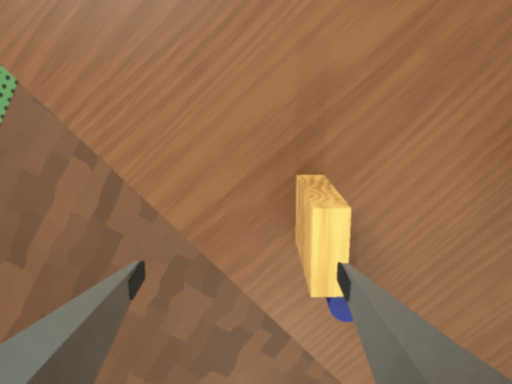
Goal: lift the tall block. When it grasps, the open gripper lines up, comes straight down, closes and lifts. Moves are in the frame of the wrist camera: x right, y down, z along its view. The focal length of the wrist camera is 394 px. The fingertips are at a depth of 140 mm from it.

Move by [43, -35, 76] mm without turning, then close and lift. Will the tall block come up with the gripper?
Yes

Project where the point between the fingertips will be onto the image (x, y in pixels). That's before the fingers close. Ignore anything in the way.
[324, 178]

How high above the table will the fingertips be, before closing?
23 mm
